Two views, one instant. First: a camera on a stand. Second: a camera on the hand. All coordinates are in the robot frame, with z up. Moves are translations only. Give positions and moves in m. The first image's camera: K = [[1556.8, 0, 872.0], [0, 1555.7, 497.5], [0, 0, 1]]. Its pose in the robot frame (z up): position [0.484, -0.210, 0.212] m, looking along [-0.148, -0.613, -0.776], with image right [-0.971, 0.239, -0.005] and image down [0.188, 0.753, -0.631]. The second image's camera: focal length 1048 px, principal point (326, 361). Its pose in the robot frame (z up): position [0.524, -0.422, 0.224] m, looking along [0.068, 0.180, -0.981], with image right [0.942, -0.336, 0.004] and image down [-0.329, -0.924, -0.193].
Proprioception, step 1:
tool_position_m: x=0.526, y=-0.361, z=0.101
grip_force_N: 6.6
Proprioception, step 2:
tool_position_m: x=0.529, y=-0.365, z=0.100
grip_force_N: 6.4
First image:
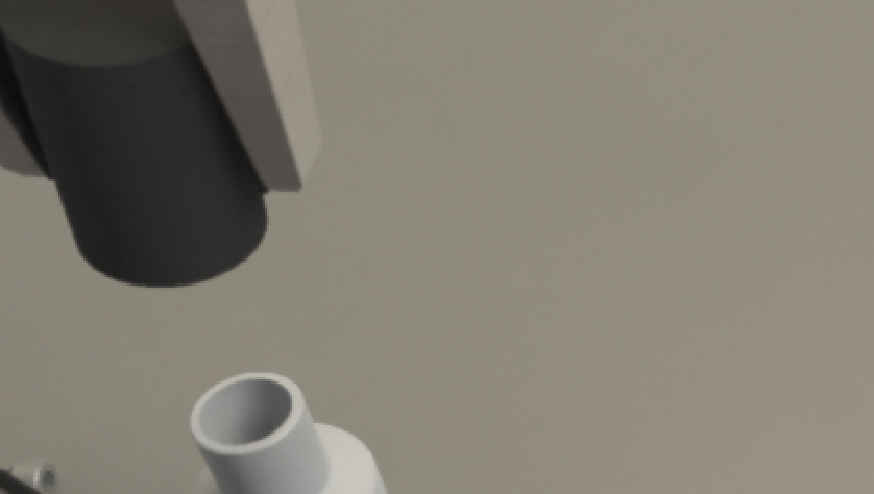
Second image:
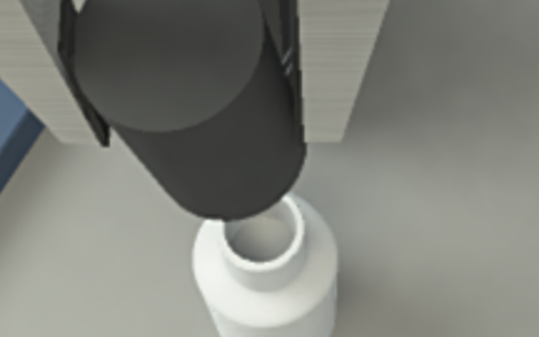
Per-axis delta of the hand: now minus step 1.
x=0.003, y=-0.004, z=-0.001
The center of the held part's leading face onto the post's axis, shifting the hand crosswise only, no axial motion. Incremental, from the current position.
x=0.002, y=-0.001, z=0.000
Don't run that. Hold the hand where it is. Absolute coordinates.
x=0.529, y=-0.365, z=0.100
